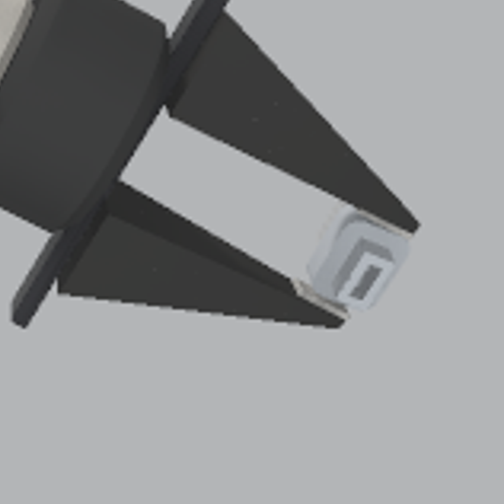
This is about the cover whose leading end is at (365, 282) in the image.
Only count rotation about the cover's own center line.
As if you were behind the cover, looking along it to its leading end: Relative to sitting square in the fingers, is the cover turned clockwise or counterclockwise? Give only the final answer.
Clockwise
